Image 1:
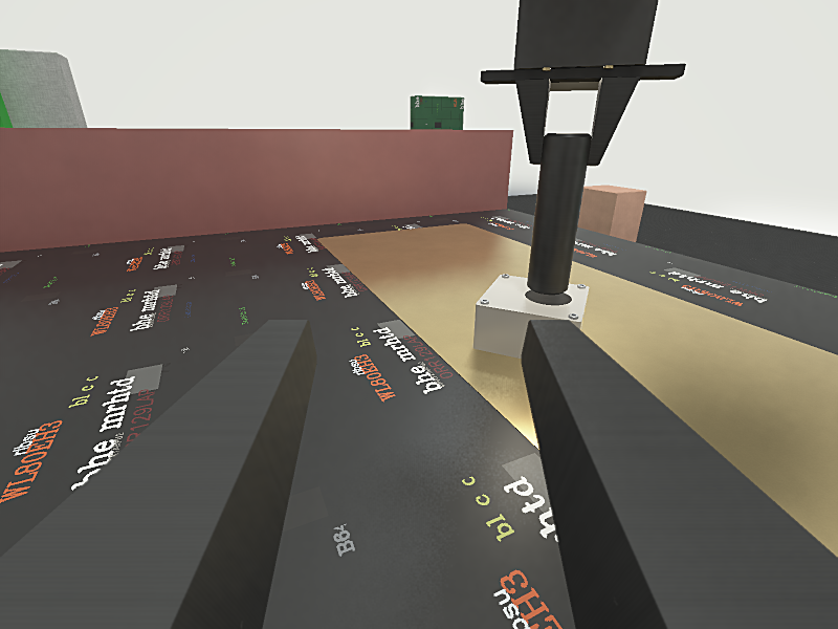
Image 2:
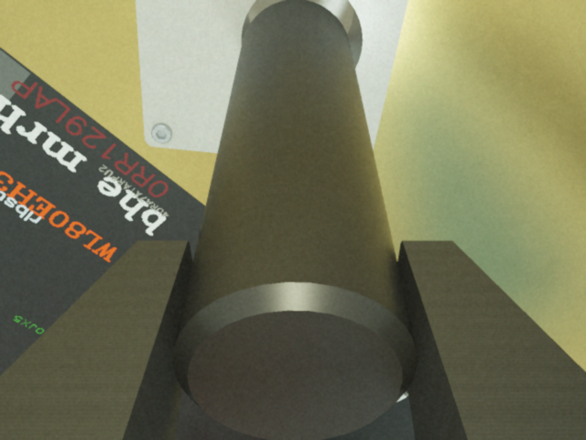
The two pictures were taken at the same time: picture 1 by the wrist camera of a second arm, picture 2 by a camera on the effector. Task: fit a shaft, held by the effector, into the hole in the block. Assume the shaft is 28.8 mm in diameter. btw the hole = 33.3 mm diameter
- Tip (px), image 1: (546, 288)
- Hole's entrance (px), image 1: (548, 296)
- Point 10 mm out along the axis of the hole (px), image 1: (549, 283)
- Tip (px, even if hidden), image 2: (295, 53)
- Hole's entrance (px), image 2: (301, 44)
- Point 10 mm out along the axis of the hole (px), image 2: (302, 58)
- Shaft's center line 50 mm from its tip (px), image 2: (295, 149)
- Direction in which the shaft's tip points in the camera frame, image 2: [0.00, -0.63, 0.78]
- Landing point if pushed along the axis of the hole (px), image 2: (295, 45)
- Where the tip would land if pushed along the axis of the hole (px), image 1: (545, 296)
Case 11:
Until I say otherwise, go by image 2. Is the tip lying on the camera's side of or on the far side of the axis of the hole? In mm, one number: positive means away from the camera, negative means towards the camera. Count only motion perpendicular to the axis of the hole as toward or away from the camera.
+0.3
